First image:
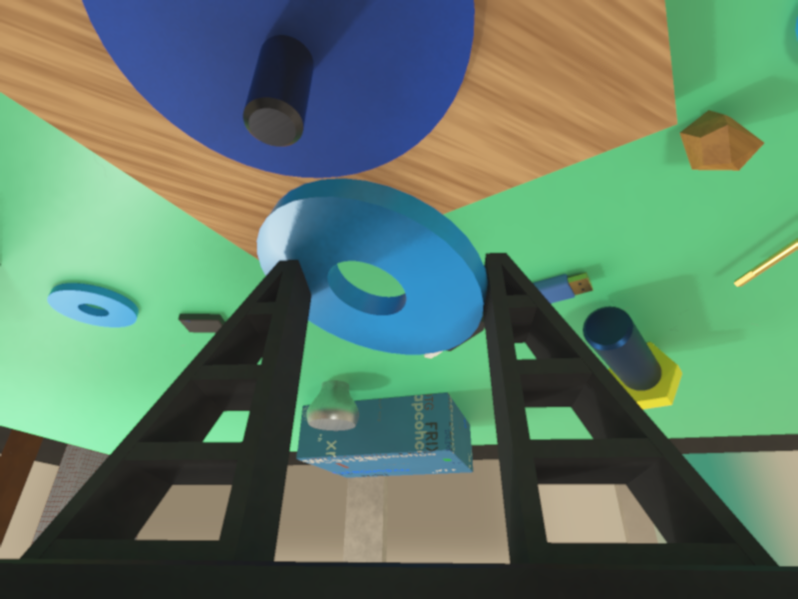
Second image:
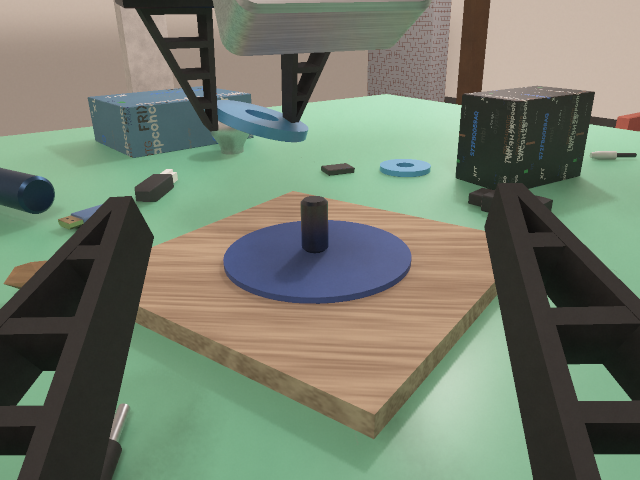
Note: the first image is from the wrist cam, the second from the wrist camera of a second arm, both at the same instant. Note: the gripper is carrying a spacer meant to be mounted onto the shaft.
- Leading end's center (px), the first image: (374, 270)
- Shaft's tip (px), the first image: (272, 128)
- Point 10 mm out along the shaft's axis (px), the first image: (265, 159)
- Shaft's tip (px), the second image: (314, 199)
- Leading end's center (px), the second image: (259, 125)
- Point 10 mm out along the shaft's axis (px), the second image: (313, 178)
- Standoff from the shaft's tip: 37 mm
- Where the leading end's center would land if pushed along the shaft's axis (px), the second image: (264, 204)
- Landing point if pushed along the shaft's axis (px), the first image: (380, 137)

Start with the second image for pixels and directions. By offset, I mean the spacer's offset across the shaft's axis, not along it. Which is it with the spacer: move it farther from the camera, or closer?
Move it farther from the camera, 5 mm.

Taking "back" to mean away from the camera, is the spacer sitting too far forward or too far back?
too far forward

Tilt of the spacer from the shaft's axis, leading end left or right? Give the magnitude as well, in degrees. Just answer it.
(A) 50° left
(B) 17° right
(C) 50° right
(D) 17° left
D

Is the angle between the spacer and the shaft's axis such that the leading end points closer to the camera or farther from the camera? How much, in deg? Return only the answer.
Farther, 1°

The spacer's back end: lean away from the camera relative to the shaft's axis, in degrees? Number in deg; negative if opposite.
-1

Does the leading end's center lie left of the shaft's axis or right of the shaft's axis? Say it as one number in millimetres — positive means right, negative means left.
-24

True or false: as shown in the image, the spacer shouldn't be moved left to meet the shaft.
True

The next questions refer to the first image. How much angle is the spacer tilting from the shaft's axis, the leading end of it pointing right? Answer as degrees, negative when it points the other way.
17

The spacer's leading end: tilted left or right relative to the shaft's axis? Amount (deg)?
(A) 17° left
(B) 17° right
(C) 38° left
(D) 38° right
B
